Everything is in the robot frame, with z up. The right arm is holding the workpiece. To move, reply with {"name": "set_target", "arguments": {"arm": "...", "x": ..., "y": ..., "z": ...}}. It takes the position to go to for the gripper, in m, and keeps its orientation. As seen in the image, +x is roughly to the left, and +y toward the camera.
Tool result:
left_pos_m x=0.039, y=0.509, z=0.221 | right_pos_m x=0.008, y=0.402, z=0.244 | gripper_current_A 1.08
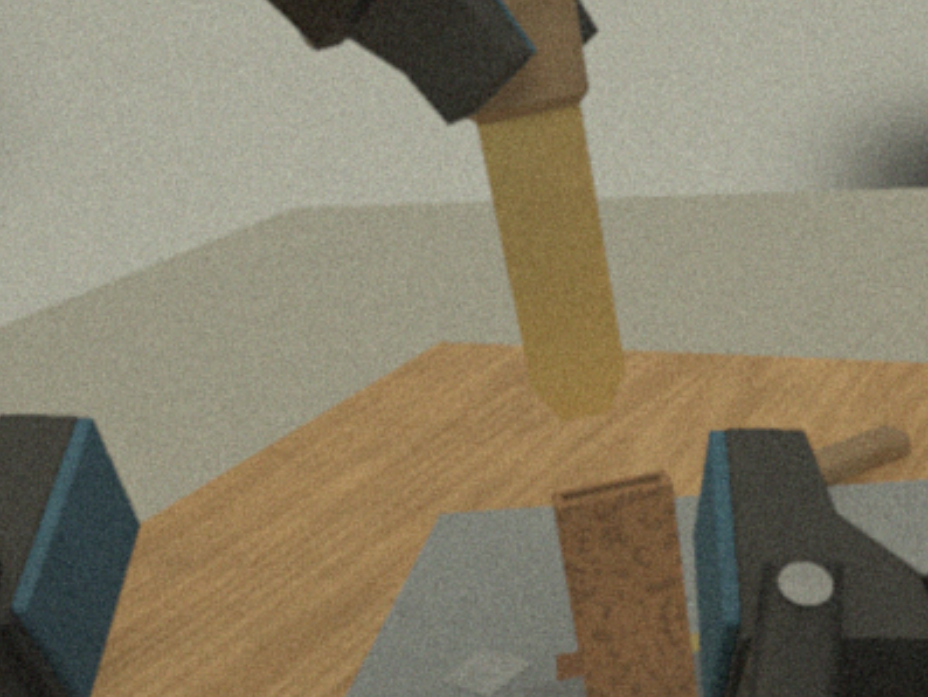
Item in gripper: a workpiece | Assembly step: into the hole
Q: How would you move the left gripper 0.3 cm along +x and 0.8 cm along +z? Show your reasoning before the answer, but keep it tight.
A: Now at x=0.039, y=0.509, z=0.221
Move by x=0.003, y=0.000, z=0.008
x: 0.039 + 0.003 = 0.042
y: 0.509 + 0.000 = 0.509
z: 0.221 + 0.008 = 0.229
So: {"name": "set_target", "arguments": {"arm": "left", "x": 0.042, "y": 0.509, "z": 0.229}}
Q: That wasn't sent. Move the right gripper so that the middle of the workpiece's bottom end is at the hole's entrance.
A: {"name": "set_target", "arguments": {"arm": "right", "x": 0.007, "y": 0.414, "z": 0.233}}
